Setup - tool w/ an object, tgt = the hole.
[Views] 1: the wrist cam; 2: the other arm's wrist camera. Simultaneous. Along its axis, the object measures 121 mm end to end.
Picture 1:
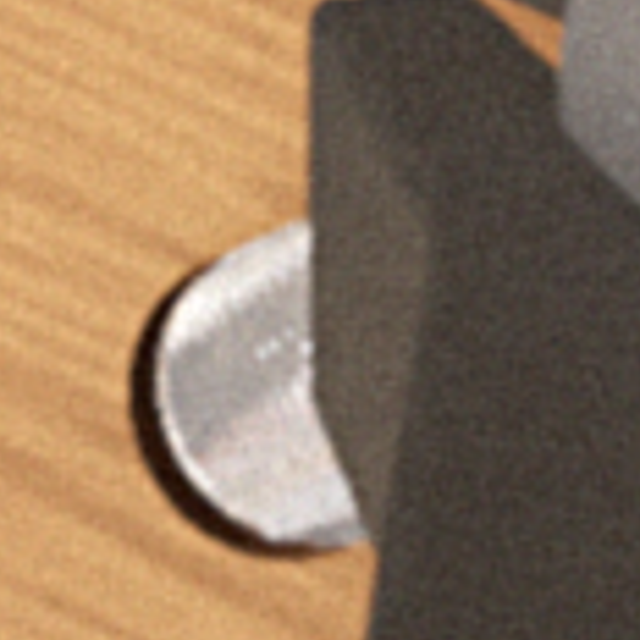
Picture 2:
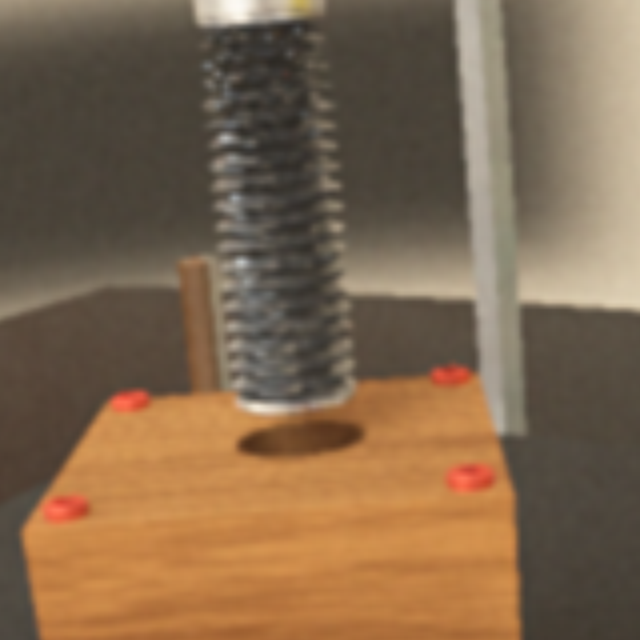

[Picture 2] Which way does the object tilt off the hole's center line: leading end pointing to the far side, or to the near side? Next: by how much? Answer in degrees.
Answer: 0°
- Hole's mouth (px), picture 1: [271, 403]
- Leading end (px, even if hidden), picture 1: [293, 390]
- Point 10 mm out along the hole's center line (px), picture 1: [309, 394]
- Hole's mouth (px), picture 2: [300, 438]
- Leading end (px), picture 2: [295, 400]
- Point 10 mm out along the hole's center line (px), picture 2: [294, 378]
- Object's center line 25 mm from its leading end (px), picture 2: [281, 246]
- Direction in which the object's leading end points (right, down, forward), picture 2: [0.08, 0.92, 0.38]
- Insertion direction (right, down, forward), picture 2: [0.08, 0.92, 0.38]
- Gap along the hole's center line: 6.3 mm
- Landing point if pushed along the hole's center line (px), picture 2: [299, 437]
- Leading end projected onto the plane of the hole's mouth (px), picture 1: [270, 395]
